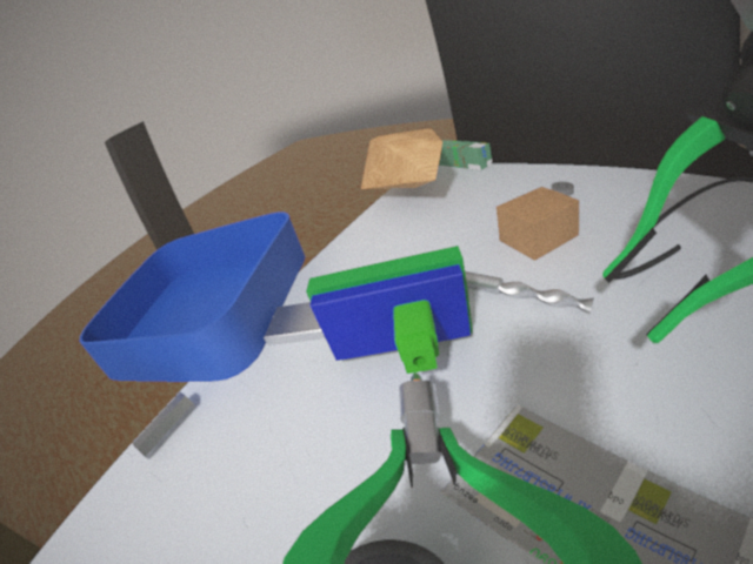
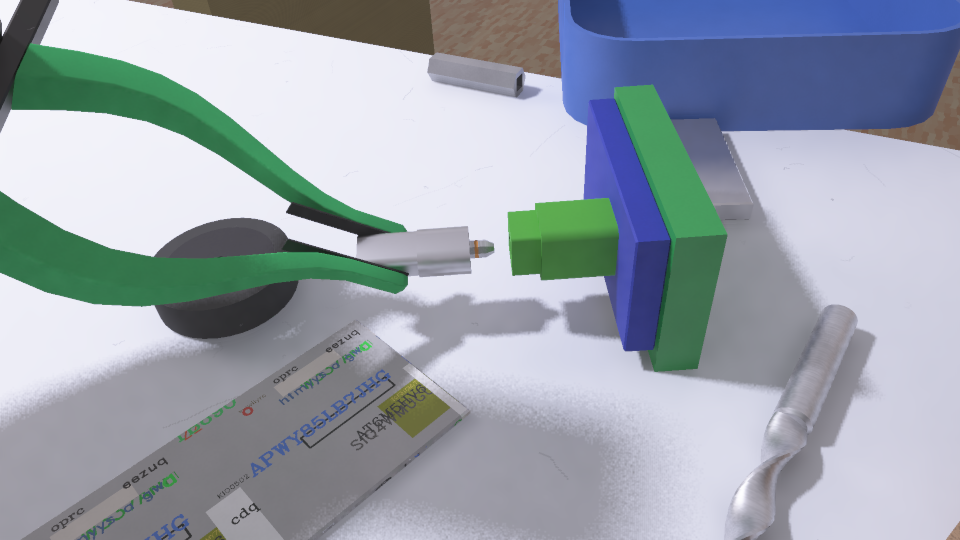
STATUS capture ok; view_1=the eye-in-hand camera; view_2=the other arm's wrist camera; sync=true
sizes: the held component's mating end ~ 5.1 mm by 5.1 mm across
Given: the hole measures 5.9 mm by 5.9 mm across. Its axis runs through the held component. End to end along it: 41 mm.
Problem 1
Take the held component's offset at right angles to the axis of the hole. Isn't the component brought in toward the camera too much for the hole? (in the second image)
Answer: No
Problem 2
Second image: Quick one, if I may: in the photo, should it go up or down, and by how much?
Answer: Up, 0.9 mm
